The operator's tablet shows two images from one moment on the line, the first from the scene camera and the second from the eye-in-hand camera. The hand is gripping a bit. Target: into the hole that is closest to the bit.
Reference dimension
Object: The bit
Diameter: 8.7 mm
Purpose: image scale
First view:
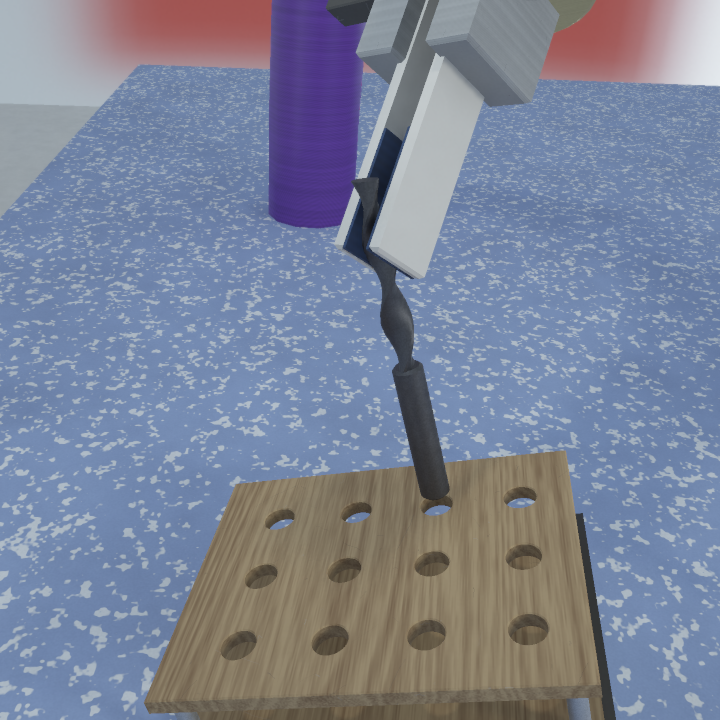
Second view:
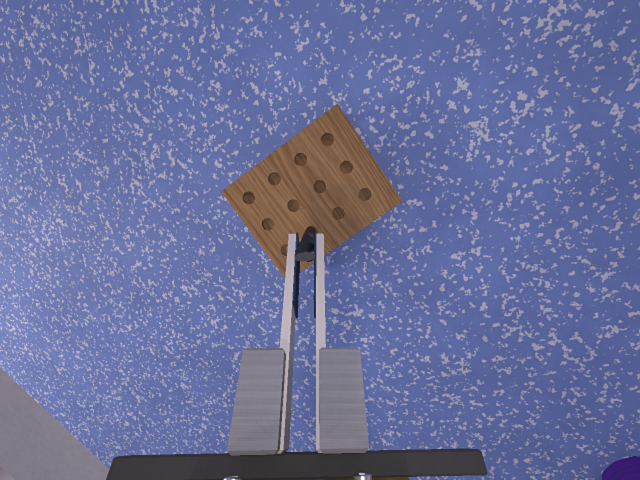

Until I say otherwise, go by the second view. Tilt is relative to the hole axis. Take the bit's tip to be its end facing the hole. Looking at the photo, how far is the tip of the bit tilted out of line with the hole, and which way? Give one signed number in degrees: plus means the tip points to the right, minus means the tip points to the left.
-2°

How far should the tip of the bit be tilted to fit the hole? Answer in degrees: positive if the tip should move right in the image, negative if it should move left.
+2°

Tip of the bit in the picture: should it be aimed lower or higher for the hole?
lower

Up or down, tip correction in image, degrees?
Down 2°

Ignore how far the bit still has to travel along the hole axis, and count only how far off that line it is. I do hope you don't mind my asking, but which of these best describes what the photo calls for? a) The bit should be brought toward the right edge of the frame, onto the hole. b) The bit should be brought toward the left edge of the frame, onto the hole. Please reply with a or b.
a
